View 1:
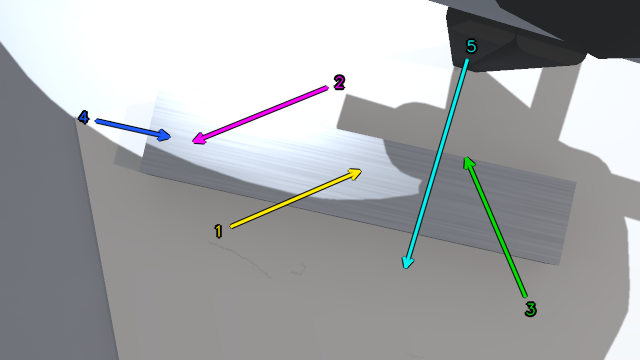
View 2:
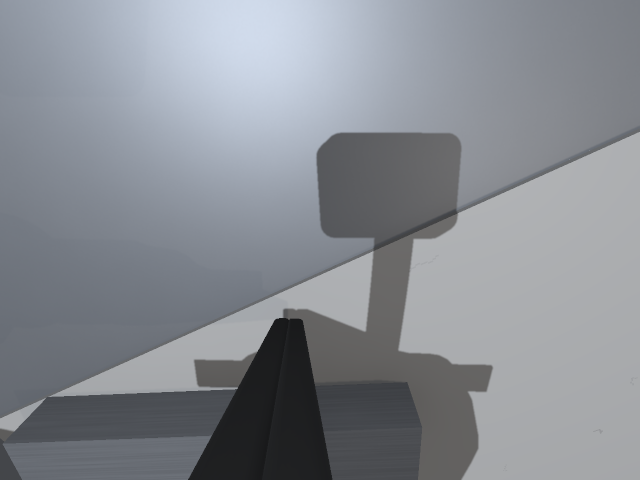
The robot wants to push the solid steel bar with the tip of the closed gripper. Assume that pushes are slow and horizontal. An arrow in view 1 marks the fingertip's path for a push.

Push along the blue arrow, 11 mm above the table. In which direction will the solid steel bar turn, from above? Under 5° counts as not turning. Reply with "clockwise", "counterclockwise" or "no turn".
no turn
